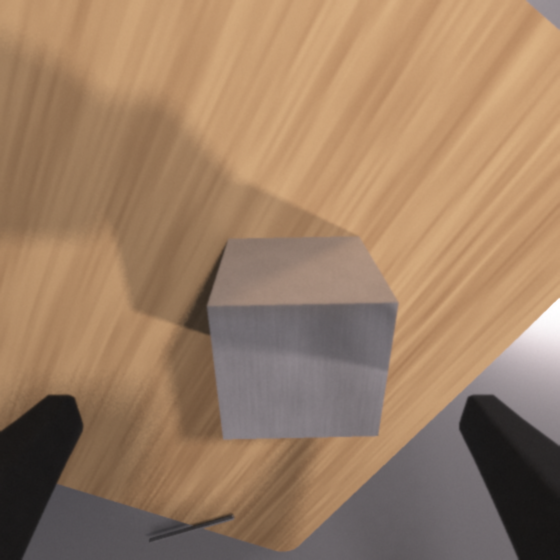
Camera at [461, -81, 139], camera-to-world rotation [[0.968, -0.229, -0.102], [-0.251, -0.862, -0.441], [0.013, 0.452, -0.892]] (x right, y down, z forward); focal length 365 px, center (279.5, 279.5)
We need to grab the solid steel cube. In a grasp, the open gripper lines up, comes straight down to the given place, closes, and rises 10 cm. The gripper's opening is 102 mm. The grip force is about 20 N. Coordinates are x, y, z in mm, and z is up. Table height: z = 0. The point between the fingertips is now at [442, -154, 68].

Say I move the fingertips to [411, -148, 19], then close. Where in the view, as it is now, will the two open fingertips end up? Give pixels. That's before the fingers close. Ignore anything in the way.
[58, 318] and [323, 319]

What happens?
A finger hits the solid steel cube on the way in.

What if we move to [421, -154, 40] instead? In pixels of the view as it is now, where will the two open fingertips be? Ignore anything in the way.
[63, 360] and [365, 360]

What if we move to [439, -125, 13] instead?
[105, 241] and [385, 243]
